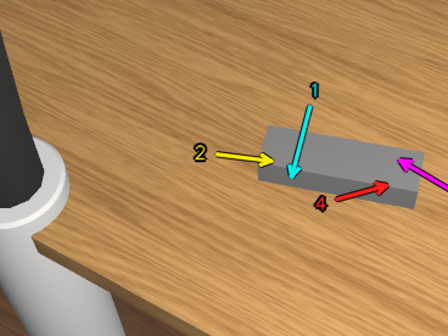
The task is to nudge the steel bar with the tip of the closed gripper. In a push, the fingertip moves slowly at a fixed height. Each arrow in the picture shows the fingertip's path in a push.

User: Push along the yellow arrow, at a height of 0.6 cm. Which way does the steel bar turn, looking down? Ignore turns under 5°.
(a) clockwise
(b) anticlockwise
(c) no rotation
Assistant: c
